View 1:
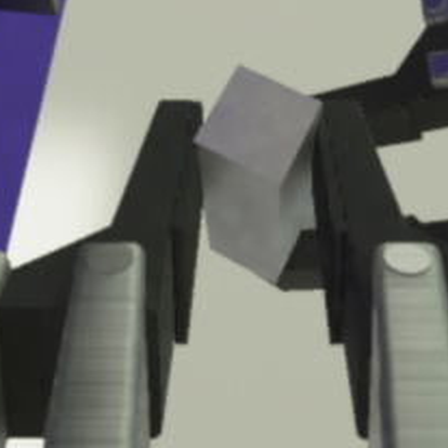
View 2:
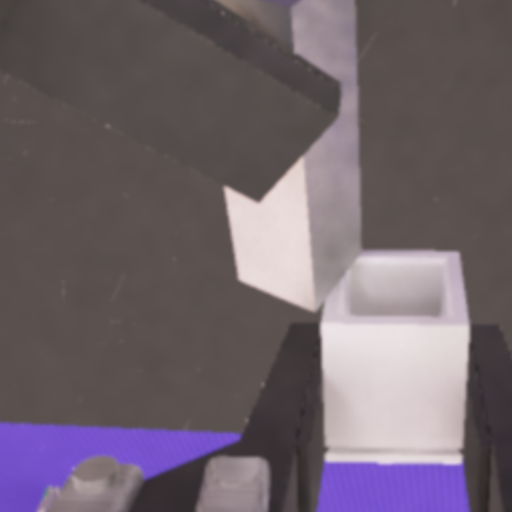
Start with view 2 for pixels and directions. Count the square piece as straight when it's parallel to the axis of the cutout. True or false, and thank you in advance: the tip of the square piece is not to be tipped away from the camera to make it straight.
True

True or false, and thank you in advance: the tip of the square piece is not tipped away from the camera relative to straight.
False

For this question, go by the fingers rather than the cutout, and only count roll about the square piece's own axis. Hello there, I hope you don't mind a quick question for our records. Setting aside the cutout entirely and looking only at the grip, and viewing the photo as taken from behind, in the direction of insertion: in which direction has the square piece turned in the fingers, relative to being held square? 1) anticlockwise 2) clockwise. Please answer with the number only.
2

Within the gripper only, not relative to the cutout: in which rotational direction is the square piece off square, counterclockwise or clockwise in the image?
Clockwise

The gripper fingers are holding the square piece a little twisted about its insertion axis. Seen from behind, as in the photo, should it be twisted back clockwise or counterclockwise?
Counterclockwise

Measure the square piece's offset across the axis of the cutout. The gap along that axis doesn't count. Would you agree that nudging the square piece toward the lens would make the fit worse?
No

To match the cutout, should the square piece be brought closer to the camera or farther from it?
Closer

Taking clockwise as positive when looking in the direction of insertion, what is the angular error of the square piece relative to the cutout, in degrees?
27.2°

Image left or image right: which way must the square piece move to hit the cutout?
Image right

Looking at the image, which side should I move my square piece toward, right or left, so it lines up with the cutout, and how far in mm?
Right, 14 mm
